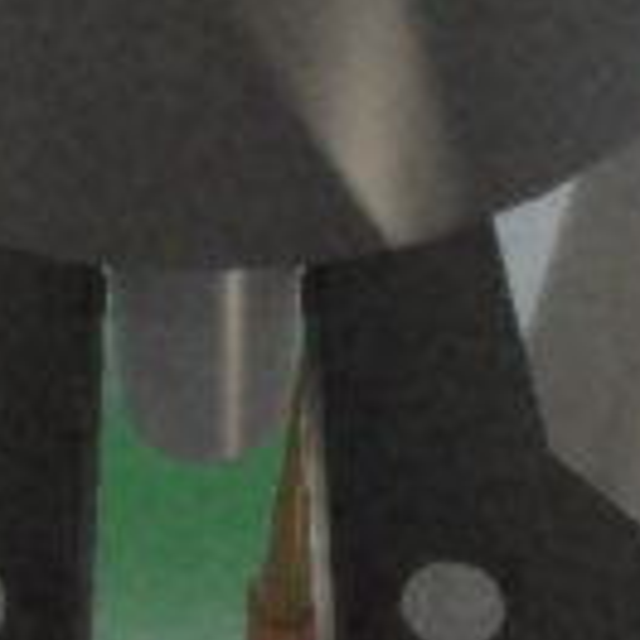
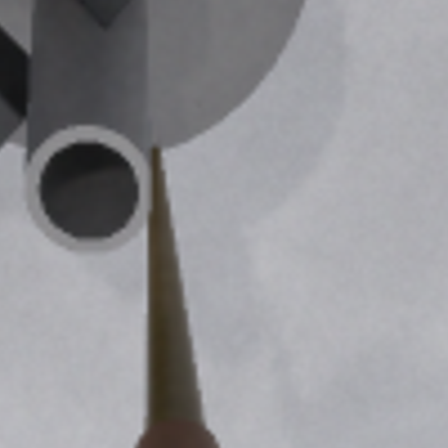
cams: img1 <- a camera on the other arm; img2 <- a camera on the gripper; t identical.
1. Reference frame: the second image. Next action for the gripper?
Shift the held nozzle 6 mm left and 4 mm farther from the camera. Then push it straight in.
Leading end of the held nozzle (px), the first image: (305, 362)
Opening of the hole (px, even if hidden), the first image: (203, 384)
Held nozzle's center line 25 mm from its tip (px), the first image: (293, 500)
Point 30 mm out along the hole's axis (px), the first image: (203, 549)
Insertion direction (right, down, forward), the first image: [0.00, -0.49, -0.87]
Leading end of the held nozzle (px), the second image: (155, 151)
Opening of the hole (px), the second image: (89, 191)
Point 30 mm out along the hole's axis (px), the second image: (88, 368)
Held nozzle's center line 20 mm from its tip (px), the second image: (163, 266)
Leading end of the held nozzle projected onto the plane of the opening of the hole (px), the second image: (155, 150)
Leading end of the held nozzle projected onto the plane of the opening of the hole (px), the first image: (305, 361)
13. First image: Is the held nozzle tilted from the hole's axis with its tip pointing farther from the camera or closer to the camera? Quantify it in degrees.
1° closer
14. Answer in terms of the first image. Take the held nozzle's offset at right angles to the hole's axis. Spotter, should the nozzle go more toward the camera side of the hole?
Yes
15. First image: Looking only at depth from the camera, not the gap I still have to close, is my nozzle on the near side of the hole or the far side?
It's on the far side.
